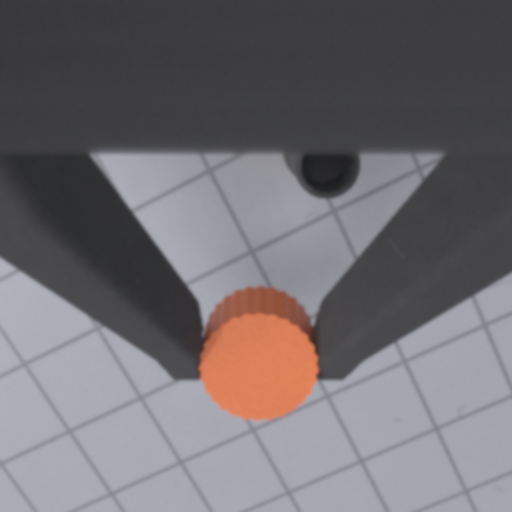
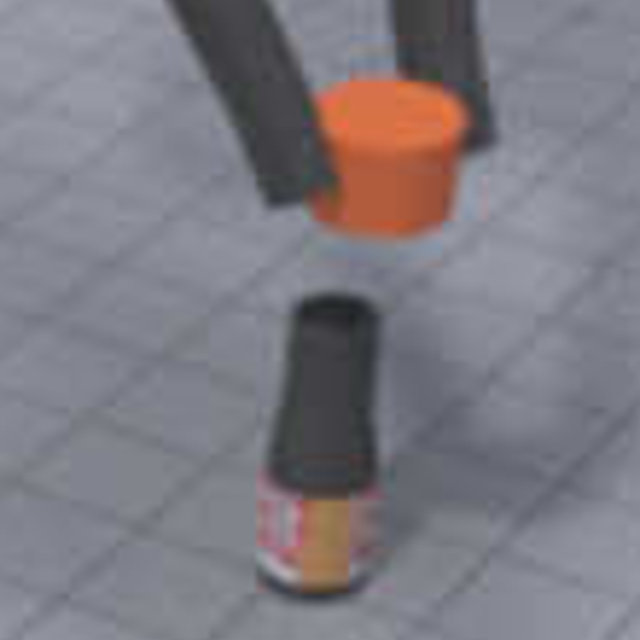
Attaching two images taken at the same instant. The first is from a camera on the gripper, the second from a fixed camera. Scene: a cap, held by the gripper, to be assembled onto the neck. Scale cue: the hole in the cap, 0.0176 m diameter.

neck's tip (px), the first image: [327, 166]
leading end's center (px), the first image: [259, 337]
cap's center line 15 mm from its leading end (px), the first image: [258, 368]
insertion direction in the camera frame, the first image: [0.00, -0.40, 0.92]
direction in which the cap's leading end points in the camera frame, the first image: [0.02, -0.43, 0.90]
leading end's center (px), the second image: [378, 201]
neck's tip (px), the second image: [336, 312]
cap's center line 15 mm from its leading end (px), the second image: [387, 115]
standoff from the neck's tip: 38 mm
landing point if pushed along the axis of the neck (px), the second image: [356, 413]
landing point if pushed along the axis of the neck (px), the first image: [256, 283]
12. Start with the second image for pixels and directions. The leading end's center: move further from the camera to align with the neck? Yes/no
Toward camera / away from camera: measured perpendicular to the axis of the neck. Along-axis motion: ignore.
yes
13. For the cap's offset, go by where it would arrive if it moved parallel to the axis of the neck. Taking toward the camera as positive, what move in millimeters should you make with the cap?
-33 mm
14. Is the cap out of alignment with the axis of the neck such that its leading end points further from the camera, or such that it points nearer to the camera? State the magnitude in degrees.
further, 2°
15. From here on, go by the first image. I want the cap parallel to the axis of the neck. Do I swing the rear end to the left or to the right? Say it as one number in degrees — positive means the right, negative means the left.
1
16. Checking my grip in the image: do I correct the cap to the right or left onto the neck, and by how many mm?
Right, 17 mm
